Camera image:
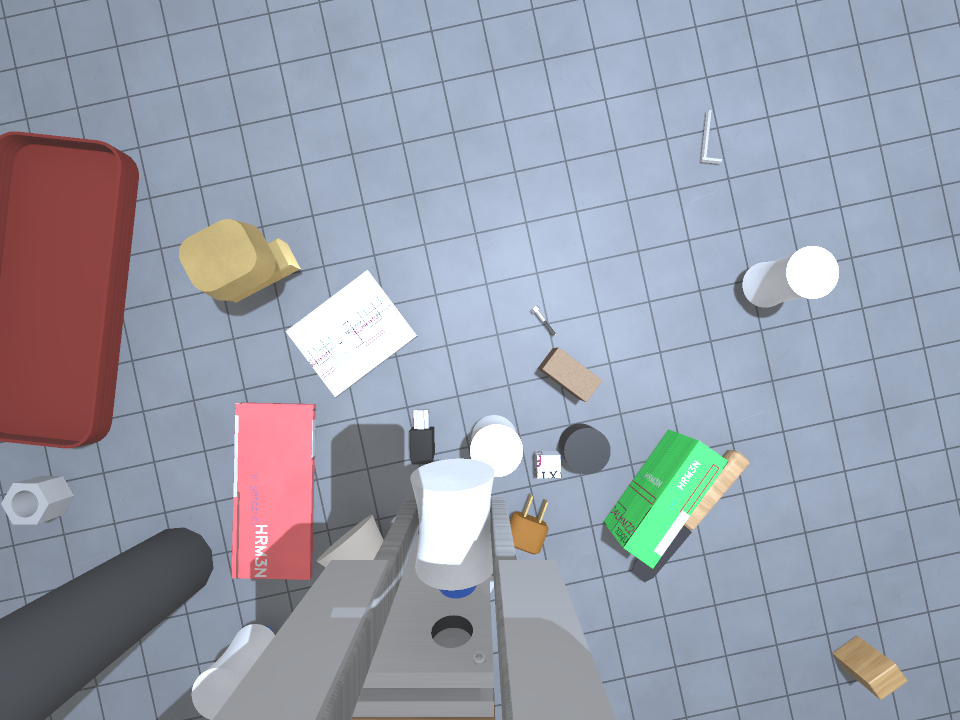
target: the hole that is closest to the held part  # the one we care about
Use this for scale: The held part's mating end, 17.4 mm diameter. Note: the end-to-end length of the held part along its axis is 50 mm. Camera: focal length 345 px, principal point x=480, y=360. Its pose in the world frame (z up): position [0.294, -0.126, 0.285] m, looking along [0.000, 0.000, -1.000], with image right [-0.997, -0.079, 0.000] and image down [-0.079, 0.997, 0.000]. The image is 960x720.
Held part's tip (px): x=458, y=584
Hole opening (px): x=452, y=630
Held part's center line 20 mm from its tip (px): x=455, y=540
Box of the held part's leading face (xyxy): [439, 571, 476, 598]
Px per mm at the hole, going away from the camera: 1.8
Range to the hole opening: 19.3 cm
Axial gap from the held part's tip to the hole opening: 20.0 mm
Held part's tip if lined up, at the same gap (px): x=452, y=584
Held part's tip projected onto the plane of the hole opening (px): x=458, y=630
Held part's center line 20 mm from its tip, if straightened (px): x=458, y=538

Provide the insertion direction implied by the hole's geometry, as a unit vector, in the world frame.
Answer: [-0.08, 1.00, 0.00]

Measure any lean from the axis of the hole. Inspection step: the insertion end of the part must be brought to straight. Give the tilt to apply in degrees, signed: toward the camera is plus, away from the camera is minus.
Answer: 3°

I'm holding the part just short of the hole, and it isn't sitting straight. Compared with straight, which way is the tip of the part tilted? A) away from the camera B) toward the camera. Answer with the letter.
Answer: A

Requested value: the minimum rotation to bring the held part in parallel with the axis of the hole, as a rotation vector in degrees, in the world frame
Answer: [4, 0, -2]

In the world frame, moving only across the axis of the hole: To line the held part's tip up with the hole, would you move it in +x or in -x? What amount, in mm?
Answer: 2.5 mm +x

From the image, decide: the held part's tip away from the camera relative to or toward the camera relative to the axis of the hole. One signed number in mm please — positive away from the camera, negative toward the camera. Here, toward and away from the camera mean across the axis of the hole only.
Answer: 0.2

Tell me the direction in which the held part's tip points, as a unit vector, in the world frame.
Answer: [-0.12, 0.99, -0.06]

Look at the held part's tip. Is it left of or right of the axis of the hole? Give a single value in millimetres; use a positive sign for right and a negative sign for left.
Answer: 2.6

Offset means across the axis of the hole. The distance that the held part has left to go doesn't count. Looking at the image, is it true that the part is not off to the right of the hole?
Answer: No

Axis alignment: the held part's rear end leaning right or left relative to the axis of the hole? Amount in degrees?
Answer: 3° left
